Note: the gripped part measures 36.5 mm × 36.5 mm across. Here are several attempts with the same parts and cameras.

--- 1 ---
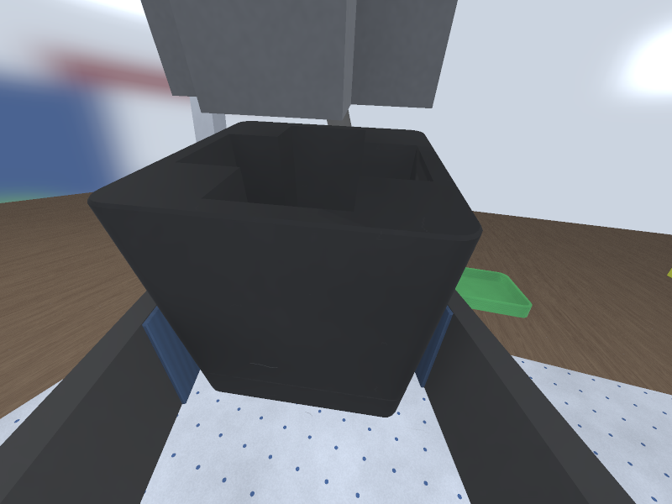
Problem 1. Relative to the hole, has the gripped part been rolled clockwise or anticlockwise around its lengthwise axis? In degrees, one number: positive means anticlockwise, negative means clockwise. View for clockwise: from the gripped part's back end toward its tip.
0.0
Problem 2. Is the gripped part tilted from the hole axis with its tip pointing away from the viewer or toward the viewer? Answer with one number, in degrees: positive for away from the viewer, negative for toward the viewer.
0.0
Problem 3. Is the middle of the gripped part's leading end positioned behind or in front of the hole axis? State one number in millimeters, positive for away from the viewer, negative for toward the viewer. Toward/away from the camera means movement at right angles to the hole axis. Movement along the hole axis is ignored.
+1.3

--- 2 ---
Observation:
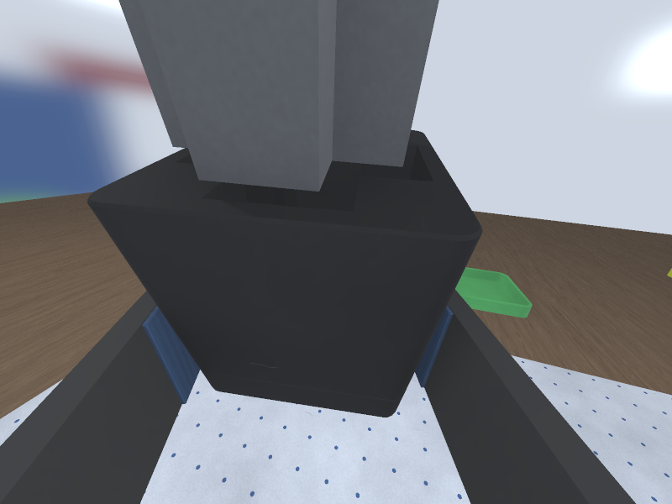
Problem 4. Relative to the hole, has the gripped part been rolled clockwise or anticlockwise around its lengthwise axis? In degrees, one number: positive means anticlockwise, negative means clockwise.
0.0
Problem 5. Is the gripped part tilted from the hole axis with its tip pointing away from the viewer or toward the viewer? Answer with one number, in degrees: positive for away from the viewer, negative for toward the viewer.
+1.0
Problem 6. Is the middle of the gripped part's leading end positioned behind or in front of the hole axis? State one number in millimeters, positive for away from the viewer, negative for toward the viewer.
+1.2

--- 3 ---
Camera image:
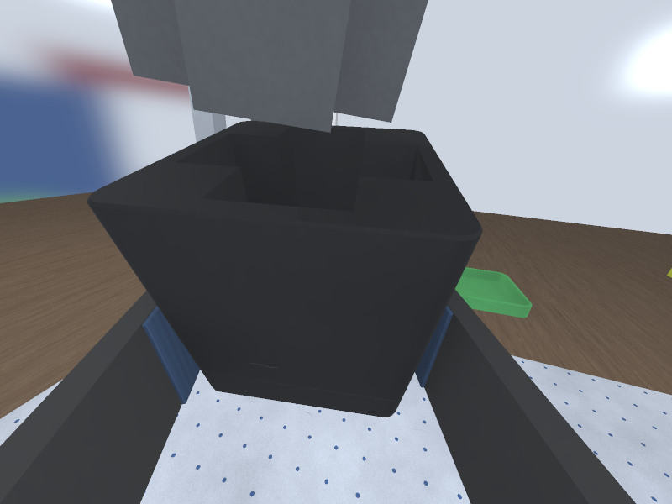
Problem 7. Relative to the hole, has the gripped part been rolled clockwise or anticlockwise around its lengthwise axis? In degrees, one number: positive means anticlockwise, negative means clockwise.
+12.8
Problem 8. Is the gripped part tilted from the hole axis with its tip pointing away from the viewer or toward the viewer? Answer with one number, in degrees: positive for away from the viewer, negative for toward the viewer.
+3.8
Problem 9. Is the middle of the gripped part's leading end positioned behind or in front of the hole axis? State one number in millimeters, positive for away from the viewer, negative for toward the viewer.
+4.6

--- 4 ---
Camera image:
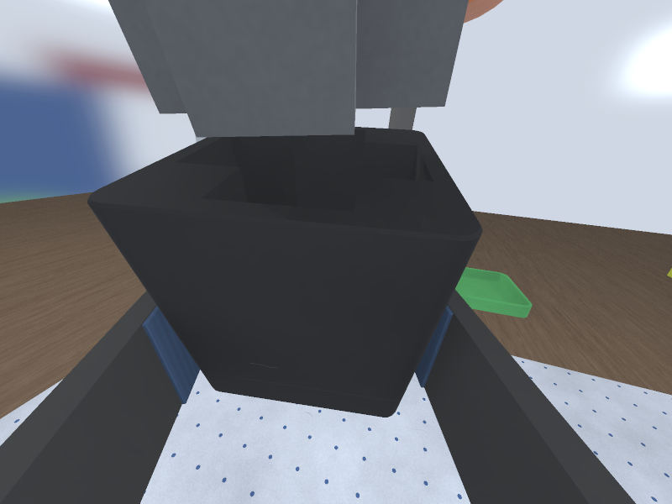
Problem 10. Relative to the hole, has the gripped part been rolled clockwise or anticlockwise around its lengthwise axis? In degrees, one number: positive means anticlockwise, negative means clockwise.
+3.3
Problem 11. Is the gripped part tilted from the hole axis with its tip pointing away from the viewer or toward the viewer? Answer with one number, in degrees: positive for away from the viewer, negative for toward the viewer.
+1.9
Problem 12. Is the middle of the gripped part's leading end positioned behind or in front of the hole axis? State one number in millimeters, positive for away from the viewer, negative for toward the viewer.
-2.5

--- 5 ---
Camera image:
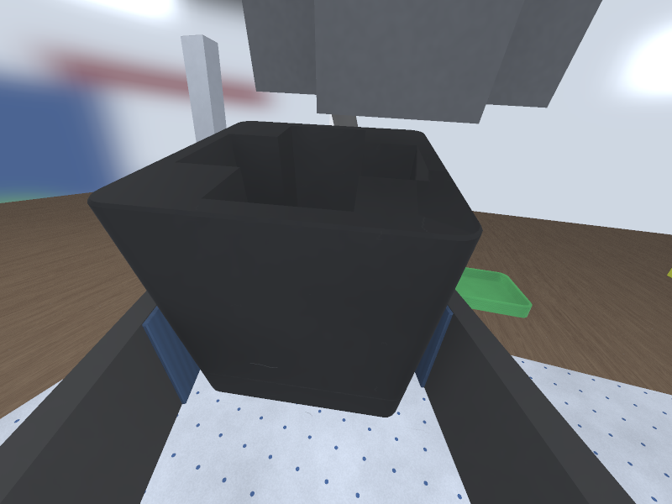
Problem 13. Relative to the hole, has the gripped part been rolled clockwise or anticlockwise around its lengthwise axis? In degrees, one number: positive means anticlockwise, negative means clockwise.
-1.5
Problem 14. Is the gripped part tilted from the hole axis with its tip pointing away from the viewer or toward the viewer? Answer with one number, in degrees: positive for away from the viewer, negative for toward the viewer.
+1.8
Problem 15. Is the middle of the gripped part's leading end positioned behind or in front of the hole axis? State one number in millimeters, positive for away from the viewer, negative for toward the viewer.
-0.8

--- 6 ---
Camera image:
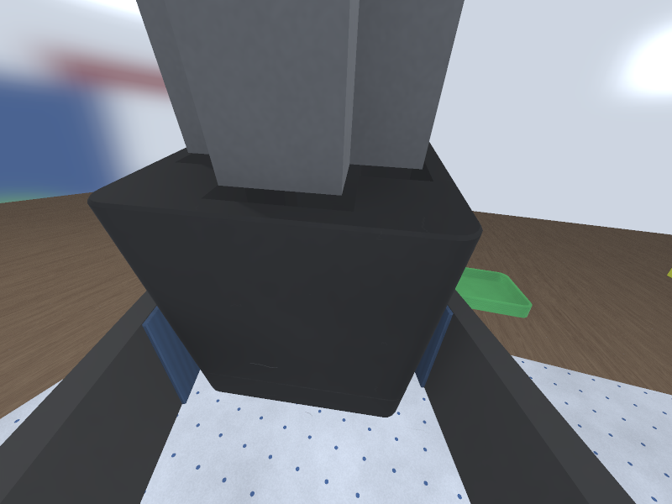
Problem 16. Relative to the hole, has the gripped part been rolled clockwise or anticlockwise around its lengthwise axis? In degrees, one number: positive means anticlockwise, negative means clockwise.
0.0
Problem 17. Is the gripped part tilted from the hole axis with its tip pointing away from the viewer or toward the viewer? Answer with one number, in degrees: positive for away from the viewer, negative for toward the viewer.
0.0
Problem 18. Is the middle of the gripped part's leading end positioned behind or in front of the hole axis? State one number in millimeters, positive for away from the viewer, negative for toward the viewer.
0.0

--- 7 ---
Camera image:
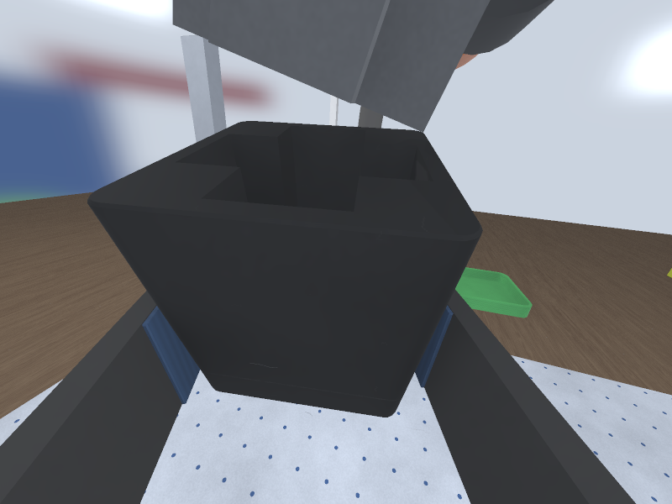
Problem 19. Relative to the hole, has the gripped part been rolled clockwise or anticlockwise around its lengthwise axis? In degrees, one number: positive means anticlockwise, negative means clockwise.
+0.1
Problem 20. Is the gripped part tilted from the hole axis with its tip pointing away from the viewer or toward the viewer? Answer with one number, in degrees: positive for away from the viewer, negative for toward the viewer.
-3.5
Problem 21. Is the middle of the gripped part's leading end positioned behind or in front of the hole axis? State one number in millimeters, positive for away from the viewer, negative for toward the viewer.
+3.2

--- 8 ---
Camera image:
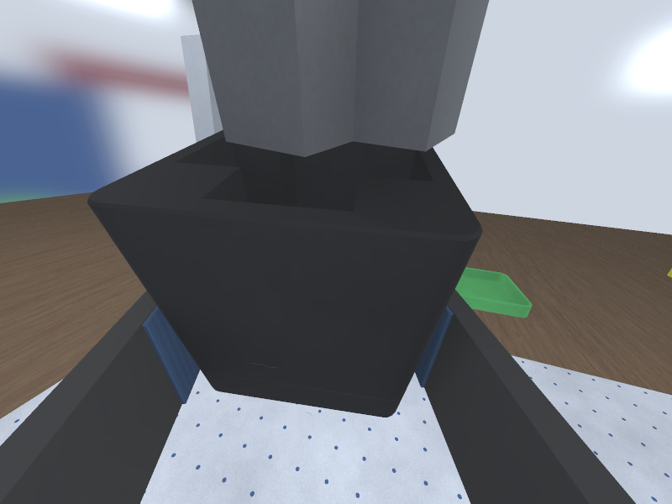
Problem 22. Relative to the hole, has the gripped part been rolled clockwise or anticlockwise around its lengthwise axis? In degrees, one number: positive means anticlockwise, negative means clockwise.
-27.3
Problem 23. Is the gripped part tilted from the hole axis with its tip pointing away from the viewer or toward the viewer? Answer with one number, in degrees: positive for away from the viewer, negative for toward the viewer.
-3.5
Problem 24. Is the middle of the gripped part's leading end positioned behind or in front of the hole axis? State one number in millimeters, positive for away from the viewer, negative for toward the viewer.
+3.0
